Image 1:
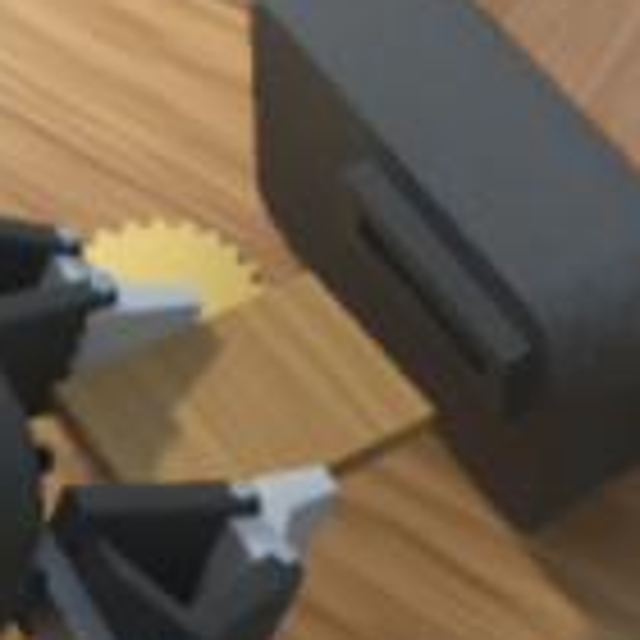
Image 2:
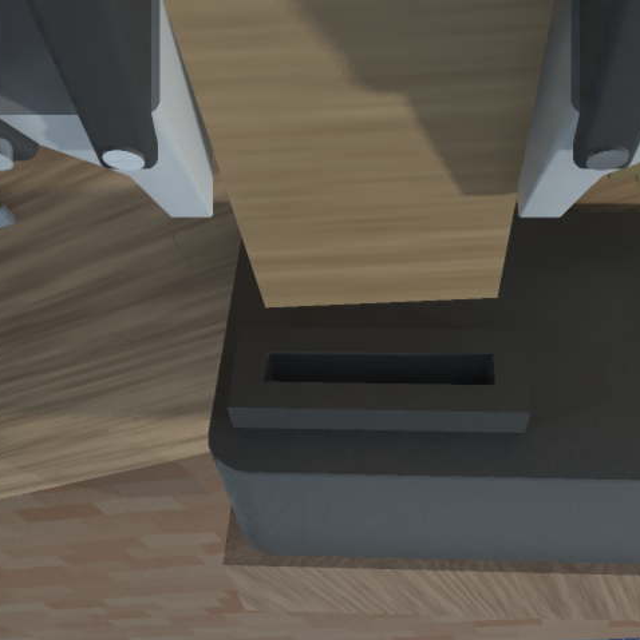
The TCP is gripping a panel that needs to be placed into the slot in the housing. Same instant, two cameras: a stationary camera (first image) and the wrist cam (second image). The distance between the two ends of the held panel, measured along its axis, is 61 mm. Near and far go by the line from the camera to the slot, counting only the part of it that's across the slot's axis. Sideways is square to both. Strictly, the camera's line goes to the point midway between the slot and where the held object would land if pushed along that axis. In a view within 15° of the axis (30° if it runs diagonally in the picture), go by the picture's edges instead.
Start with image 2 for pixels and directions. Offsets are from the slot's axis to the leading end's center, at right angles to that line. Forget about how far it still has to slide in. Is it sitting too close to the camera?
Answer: No
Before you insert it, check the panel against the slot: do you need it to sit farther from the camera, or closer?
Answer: Closer
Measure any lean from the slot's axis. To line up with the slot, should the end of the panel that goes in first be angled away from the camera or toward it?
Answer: toward
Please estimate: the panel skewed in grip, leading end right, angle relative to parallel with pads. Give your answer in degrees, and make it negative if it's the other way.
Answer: 3.5
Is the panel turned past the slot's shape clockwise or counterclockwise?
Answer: counterclockwise
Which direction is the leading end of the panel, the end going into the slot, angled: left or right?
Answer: right
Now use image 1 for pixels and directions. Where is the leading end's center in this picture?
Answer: [369, 349]
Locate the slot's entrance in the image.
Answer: [418, 295]
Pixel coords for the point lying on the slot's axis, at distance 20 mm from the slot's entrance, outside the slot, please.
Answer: [335, 342]
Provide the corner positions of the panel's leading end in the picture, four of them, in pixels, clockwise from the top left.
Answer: [310, 271], [435, 411], [431, 432], [307, 291]
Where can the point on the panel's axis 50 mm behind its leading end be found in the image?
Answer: [156, 451]
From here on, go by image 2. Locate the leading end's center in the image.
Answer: [380, 290]
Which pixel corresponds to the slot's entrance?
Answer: [379, 367]
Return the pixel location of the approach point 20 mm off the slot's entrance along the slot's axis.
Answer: [378, 291]
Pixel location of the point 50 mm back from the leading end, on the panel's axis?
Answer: [362, 33]
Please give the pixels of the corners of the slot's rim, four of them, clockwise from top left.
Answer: [267, 351], [493, 354], [495, 385], [263, 381]
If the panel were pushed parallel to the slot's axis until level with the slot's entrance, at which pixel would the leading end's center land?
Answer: [380, 334]
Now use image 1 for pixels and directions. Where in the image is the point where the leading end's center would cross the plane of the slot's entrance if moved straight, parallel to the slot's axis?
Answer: [417, 322]
